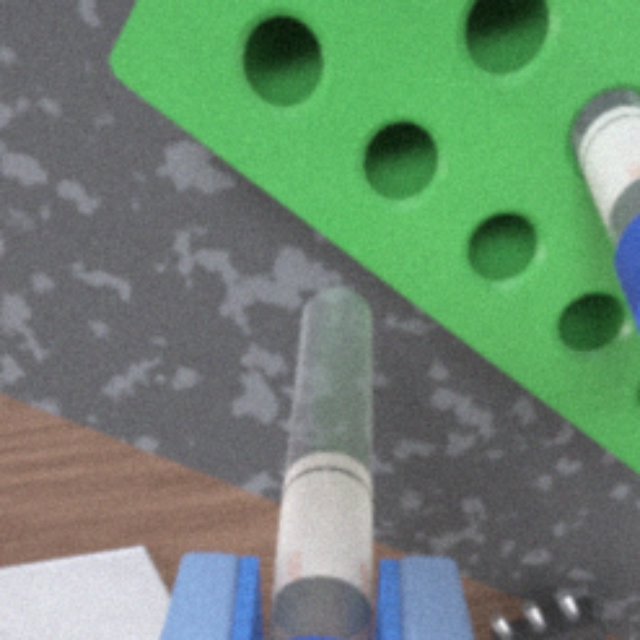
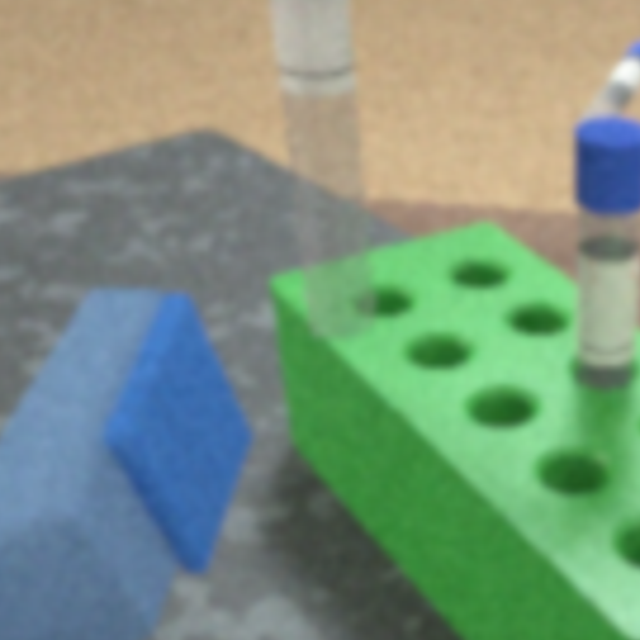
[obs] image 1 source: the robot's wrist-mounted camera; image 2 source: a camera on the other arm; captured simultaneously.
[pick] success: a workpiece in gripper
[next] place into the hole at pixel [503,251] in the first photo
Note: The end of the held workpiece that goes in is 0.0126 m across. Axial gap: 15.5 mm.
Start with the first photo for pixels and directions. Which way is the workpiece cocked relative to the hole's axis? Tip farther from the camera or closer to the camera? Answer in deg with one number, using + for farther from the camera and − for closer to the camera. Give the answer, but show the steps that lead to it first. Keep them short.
If it were straight, the workpiece would be seen about 30° from end-on
It's seen about 29° from end-on
Its tail end leans 30 - 29 = 1° closer to the camera, so its tip points farther from the camera
So: 1
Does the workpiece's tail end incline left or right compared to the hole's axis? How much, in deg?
1° left
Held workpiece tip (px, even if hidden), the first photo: x=337, y=317
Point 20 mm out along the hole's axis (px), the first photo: x=516, y=307
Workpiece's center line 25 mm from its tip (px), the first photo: x=333, y=394
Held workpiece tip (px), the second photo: x=343, y=325
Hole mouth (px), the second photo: x=502, y=406
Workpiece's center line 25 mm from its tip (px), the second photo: x=331, y=209
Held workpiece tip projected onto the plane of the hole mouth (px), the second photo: x=349, y=389
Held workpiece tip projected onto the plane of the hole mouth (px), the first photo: x=337, y=275
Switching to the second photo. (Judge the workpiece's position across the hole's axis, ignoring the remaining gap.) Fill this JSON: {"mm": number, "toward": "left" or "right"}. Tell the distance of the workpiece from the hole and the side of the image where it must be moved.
{"mm": 30.5, "toward": "right"}
